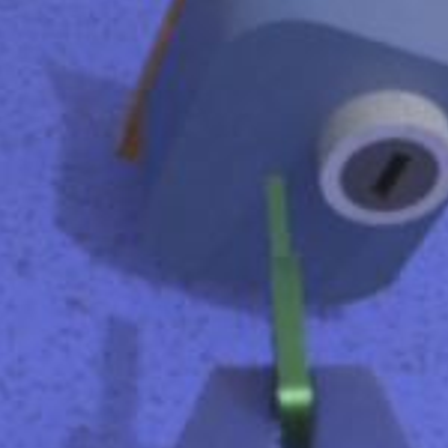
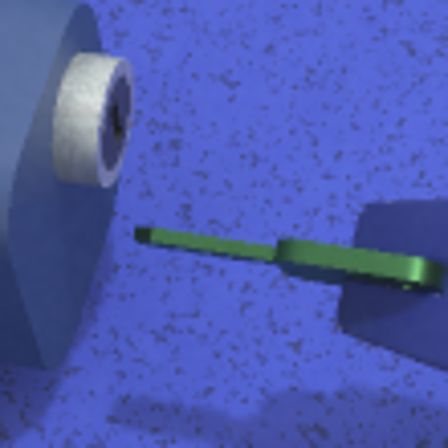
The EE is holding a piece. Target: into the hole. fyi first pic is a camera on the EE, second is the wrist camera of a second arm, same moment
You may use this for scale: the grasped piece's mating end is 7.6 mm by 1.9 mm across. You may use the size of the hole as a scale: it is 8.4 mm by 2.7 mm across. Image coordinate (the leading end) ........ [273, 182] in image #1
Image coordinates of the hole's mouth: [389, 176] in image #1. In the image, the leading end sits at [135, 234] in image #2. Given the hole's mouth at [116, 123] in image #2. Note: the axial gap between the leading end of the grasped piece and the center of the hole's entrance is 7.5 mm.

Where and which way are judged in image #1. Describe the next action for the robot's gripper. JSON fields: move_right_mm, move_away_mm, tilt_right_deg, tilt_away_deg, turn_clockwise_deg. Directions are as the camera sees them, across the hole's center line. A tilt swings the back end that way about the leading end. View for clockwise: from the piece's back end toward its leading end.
{"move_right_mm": 15.0, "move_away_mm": 8.7, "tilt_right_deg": 0, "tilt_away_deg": 0, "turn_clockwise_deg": 24}
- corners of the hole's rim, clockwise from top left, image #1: [394, 151], [412, 156], [384, 199], [366, 194]
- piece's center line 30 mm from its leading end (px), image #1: [289, 375]
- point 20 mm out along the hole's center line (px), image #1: [409, 288]
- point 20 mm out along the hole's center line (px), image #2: [254, 143]
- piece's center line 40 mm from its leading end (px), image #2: [430, 281]
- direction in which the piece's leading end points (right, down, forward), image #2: [-0.98, -0.14, 0.13]
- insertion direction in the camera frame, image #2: [-0.98, -0.14, 0.14]
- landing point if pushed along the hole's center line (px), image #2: [82, 226]
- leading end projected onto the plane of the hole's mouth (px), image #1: [270, 142]
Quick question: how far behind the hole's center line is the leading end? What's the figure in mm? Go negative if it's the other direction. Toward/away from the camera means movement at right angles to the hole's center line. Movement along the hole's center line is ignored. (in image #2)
-9.1
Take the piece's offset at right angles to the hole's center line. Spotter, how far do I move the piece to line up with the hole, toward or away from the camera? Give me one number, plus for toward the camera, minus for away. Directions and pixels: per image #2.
-9.1 mm
